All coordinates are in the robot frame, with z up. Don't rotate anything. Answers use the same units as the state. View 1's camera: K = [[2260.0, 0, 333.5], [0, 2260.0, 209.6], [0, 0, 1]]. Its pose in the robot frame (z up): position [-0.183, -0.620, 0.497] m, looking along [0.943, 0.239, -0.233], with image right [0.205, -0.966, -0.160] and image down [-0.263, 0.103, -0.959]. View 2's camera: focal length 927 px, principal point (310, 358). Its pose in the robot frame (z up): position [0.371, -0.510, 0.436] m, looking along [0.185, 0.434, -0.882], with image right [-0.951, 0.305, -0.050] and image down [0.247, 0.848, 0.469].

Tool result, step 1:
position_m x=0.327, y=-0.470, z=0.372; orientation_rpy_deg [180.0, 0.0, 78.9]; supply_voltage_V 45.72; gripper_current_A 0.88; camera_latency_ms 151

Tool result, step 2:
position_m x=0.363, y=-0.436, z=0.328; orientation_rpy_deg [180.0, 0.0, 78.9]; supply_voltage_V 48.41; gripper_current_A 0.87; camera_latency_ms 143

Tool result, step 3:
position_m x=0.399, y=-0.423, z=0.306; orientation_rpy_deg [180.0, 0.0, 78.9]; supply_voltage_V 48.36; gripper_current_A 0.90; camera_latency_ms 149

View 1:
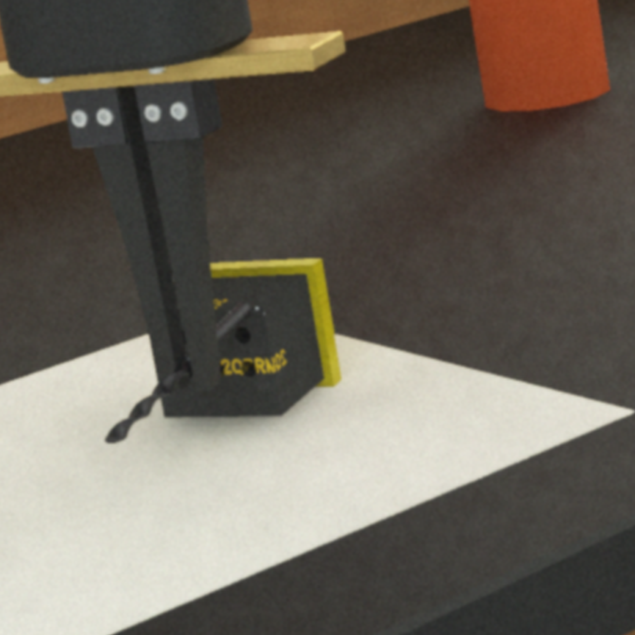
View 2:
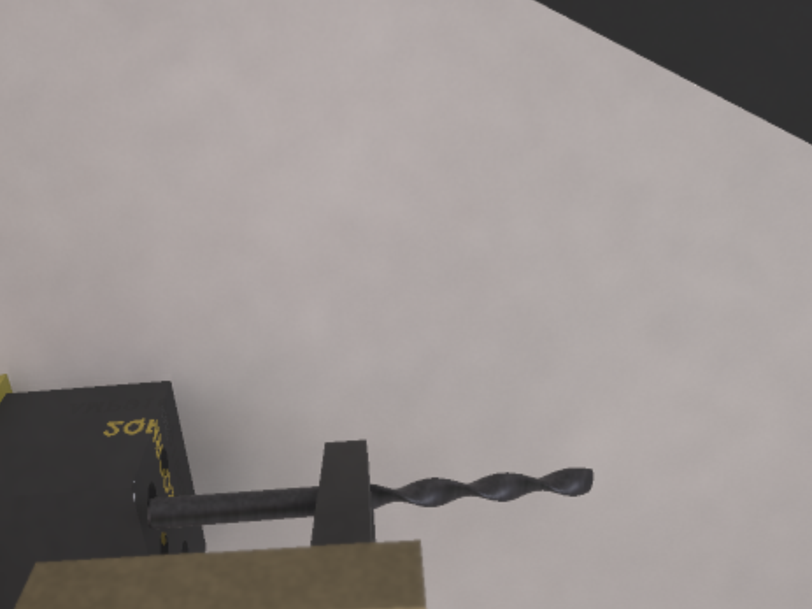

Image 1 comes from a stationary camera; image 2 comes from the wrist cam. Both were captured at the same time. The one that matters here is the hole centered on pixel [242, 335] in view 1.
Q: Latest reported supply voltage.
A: 48.36 V
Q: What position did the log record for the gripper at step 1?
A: x=0.327, y=-0.470, z=0.372
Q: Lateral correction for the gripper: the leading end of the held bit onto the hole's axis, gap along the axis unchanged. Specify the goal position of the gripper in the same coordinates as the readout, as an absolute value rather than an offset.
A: x=0.400, y=-0.420, z=0.297
